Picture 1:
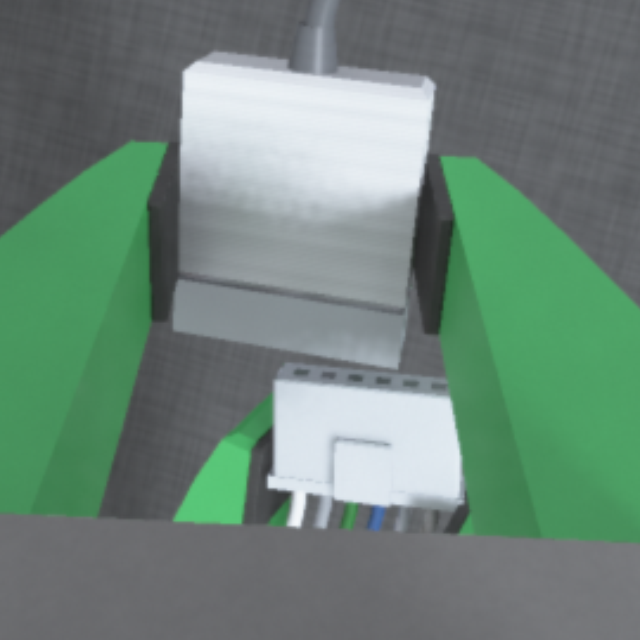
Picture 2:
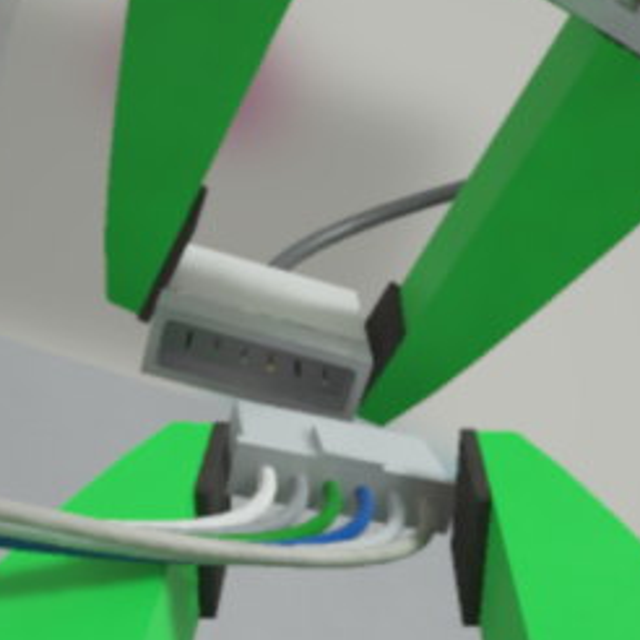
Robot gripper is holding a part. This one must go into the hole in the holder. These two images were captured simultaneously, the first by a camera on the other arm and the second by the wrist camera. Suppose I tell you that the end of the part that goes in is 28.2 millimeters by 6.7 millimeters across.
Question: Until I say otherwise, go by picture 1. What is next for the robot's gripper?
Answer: Tilt the part's tail end 4 degrees left and 6 degrees away from the camera, pivoting on its leading end. Move the part 12.2 mm left and 3.4 mm toward the camera. Then slide it straight in.
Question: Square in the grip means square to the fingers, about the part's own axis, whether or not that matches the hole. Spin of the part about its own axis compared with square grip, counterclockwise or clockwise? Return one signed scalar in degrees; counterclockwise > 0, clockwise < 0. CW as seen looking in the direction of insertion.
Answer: -14
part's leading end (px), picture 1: (369, 379)
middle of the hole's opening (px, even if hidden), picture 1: (291, 332)
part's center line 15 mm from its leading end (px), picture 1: (367, 471)
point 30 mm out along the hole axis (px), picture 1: (276, 507)
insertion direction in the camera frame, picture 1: [0.08, -0.96, -0.27]
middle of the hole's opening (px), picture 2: (256, 367)
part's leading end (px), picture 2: (325, 440)
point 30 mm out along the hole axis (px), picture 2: (250, 455)
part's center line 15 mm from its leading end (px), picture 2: (342, 481)
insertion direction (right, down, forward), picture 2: [-0.06, -0.38, 0.92]
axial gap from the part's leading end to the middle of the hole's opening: 8.2 mm
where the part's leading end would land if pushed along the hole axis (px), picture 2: (323, 417)
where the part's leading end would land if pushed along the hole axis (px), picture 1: (374, 330)
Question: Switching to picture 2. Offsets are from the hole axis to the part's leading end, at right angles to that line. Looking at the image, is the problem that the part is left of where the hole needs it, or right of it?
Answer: It's right of it.
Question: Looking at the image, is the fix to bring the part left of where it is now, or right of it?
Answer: The fix is to bring it left.
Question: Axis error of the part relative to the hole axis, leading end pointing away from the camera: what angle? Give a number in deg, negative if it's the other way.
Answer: 3
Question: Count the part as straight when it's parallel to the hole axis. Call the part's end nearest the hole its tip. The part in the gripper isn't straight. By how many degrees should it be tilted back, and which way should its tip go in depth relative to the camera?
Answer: 3°, tip toward the camera
